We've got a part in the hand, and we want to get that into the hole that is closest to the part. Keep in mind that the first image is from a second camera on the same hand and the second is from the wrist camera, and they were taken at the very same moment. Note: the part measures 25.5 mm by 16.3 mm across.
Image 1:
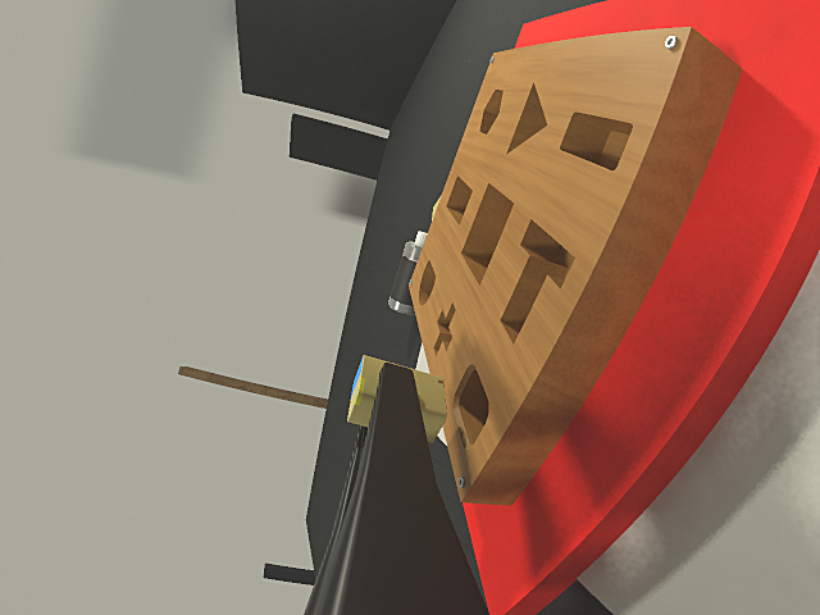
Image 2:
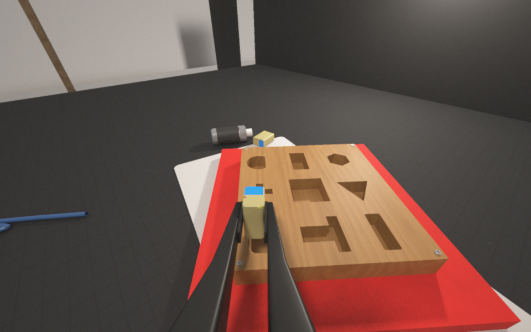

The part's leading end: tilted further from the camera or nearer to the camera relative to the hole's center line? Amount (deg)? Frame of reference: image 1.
4 degrees nearer
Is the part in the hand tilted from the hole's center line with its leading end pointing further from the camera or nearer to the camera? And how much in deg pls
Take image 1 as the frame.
4 degrees nearer
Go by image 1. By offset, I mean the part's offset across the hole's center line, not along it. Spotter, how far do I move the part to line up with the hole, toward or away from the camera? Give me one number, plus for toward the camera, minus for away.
+5 mm
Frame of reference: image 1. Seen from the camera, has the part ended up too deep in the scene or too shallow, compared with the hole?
Too deep
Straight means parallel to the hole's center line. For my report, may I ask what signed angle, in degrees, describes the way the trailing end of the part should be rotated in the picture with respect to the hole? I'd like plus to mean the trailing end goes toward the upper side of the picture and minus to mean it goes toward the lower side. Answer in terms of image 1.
-4°
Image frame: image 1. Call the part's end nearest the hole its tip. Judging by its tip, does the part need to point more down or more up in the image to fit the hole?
up
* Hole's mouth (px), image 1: (469, 405)
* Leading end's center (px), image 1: (437, 409)
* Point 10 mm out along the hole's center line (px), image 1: (446, 401)
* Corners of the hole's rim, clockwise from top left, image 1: (471, 364), (489, 411), (467, 450), (453, 401)
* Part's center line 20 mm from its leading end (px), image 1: (389, 396)
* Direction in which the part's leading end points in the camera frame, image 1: [0.94, 0.29, 0.16]
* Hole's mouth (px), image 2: (261, 236)
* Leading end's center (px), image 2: (254, 227)
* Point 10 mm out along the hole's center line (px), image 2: (261, 229)
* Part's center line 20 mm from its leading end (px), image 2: (254, 209)
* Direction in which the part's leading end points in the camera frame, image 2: [-0.01, 0.87, 0.49]
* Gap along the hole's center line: 11 mm
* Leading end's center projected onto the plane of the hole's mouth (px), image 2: (255, 235)
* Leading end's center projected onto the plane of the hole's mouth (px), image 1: (463, 413)
